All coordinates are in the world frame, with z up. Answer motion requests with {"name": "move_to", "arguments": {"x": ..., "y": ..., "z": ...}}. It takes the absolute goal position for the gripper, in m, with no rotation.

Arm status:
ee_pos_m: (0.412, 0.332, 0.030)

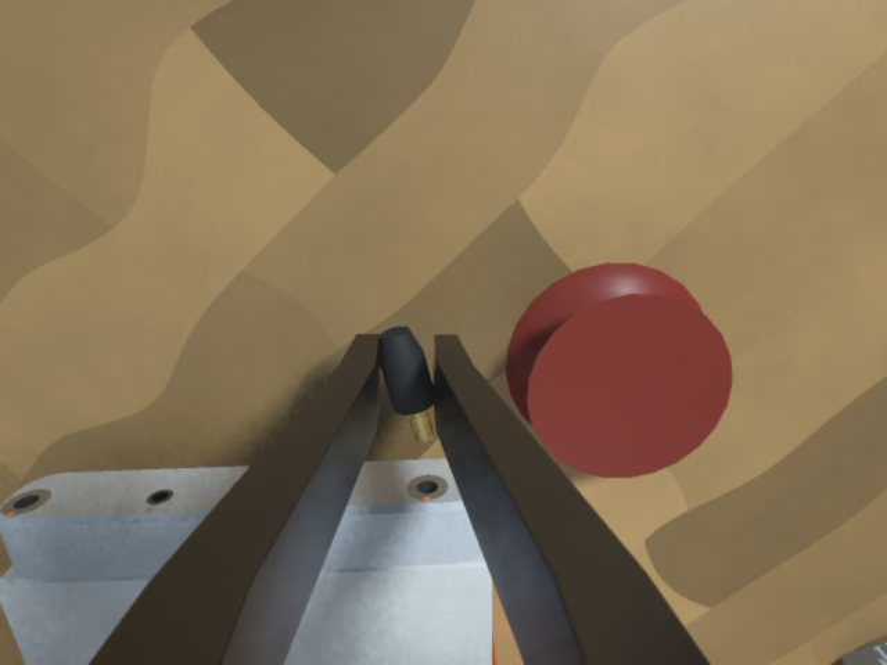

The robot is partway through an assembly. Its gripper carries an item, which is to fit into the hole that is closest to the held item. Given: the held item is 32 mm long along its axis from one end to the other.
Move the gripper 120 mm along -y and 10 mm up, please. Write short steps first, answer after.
Now at (0.412, 0.332, 0.030)
Move by (0.000, -0.120, 0.010)
x: 0.412 + 0.000 = 0.412
y: 0.332 - 0.120 = 0.212
z: 0.030 + 0.010 = 0.040
=> {"name": "move_to", "arguments": {"x": 0.412, "y": 0.212, "z": 0.040}}
